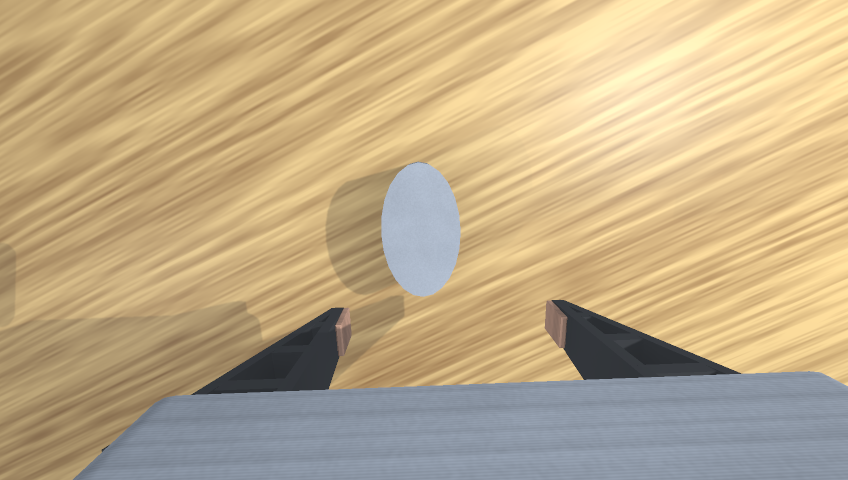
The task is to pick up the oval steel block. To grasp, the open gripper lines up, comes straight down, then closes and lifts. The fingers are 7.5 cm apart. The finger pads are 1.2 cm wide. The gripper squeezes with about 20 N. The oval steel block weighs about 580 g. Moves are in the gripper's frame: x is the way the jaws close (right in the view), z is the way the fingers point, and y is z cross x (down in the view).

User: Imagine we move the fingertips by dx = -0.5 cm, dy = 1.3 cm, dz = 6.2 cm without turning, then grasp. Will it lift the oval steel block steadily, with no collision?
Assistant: No.
